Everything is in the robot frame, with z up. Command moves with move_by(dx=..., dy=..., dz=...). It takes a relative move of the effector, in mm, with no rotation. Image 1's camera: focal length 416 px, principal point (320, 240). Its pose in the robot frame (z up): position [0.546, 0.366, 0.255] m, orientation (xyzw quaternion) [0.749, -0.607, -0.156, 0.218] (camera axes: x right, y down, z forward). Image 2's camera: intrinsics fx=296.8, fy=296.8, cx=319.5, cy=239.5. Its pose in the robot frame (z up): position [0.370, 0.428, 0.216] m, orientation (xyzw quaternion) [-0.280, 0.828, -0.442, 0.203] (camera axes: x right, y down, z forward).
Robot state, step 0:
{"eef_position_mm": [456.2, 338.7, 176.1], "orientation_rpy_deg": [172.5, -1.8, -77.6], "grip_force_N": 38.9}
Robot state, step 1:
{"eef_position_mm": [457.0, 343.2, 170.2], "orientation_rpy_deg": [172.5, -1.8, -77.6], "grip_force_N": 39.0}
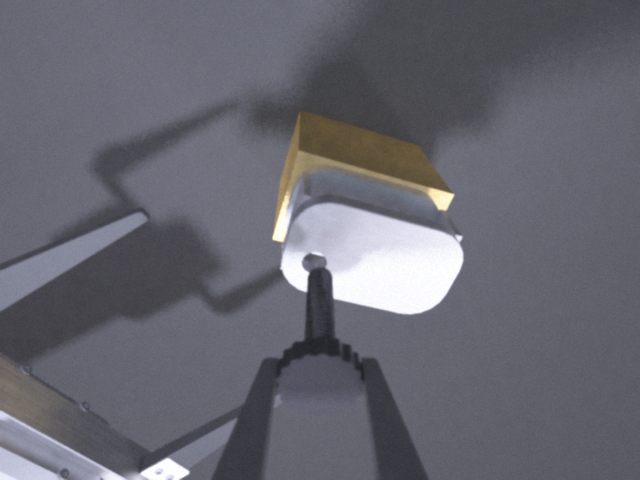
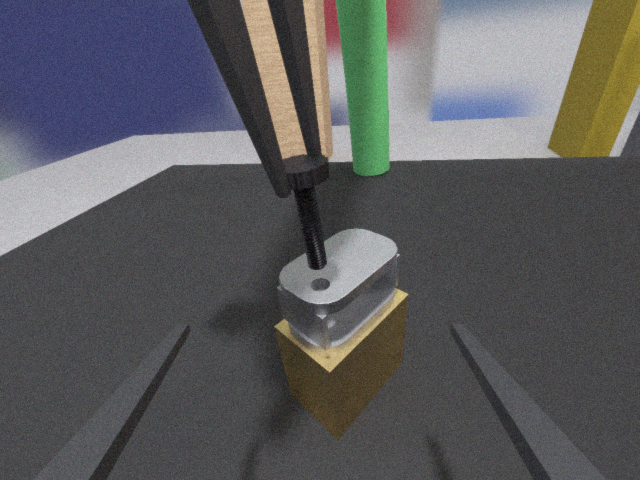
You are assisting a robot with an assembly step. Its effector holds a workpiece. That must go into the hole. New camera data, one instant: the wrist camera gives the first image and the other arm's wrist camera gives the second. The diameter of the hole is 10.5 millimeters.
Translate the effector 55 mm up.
move_by(dx=0.0, dy=0.0, dz=55.0)
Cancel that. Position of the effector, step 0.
[456.2, 338.7, 176.1]
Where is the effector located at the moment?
[457.0, 343.2, 170.2]
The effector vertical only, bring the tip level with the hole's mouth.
move_by(dx=0.0, dy=0.0, dz=-11.3)
